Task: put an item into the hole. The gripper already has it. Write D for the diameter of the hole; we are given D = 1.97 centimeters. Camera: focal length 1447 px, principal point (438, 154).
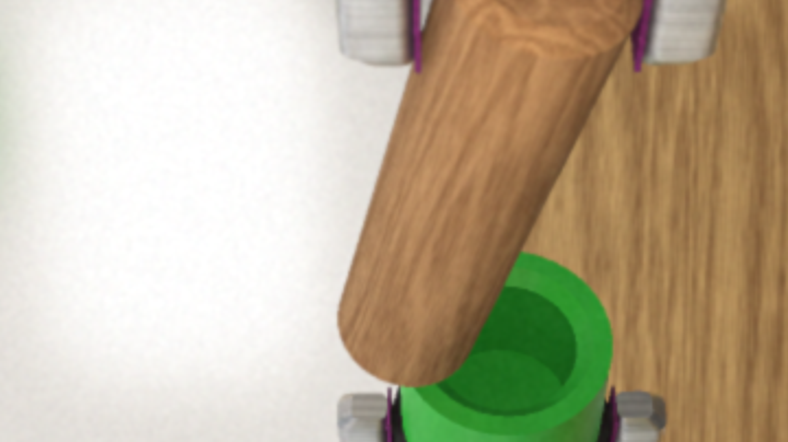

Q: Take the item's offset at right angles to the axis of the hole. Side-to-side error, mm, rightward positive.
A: -13.8 mm
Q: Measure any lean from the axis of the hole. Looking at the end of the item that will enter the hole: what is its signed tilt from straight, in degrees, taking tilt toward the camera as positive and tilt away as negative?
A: -5°
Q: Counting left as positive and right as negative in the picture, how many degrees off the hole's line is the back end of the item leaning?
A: -11°
